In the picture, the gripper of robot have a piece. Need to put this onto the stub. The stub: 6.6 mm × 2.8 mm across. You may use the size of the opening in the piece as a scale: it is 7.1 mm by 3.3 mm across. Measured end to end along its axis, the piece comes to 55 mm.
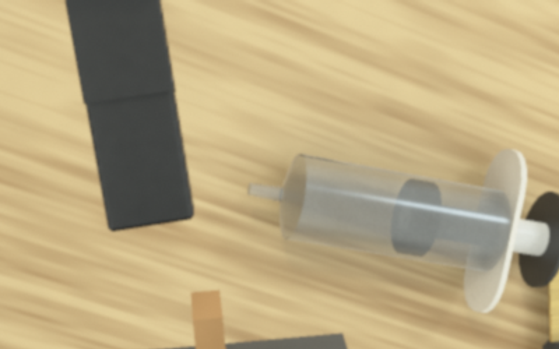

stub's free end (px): (206, 304)
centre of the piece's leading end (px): (153, 220)
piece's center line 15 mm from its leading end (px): (124, 52)
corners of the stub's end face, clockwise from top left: (190, 292), (219, 289), (222, 317), (192, 320)
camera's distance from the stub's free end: 12.3 cm
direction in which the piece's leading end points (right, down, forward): [0.15, 0.96, 0.24]
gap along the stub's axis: 0.0089 m
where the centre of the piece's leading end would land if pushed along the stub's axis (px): (163, 309)

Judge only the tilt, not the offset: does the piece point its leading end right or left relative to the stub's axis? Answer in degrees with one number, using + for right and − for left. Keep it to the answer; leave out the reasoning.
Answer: 4

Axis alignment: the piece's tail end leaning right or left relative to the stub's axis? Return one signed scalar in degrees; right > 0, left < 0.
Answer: -4

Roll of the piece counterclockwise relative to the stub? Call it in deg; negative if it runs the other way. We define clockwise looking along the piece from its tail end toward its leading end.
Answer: 0

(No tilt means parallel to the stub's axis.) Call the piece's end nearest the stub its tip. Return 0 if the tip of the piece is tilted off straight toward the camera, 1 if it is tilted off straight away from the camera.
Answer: 0
